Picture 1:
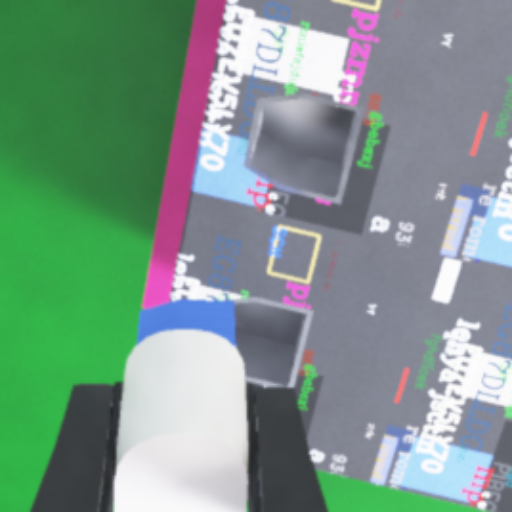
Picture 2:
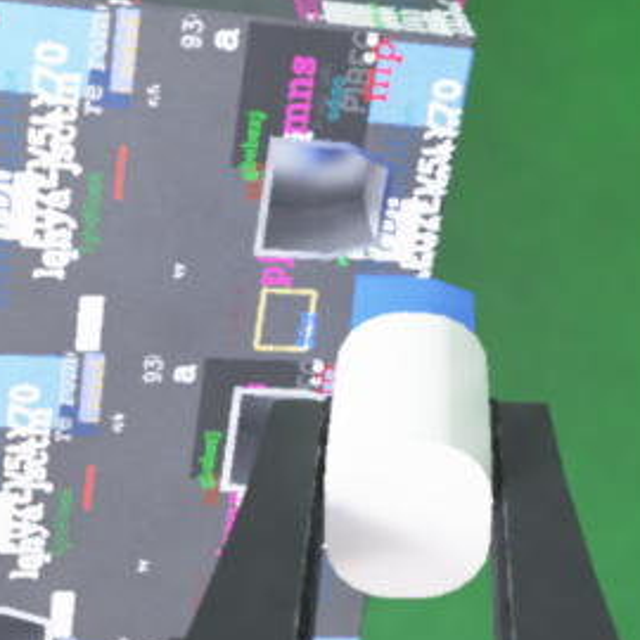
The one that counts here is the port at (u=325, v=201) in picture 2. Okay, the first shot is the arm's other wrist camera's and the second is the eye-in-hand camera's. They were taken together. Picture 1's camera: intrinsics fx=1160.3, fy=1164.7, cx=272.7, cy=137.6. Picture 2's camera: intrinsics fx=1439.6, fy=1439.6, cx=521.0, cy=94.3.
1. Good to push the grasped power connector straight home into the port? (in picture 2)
Not yet. Swing the grasped power connector's tail end 9.8° right, pivoting on its tip. Twist it 8.1° clockwise, as seen from its tail end. Shift the grasped power connector 7 mm left and 12 mm towards the camera. Then slide it straight in.
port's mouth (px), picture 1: (255, 340)
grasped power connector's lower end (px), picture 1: (186, 339)
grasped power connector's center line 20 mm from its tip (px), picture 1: (183, 418)
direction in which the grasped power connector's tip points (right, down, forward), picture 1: [-0.05, -0.42, 0.91]
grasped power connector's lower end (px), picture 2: (413, 327)
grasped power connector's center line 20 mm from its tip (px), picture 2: (410, 423)
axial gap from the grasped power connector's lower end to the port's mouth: 17 mm
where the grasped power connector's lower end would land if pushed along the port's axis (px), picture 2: (395, 262)
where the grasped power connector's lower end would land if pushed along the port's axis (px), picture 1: (203, 285)
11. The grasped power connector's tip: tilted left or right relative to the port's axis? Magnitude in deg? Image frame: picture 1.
9.5° left
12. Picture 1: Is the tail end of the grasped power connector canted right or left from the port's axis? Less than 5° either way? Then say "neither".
right
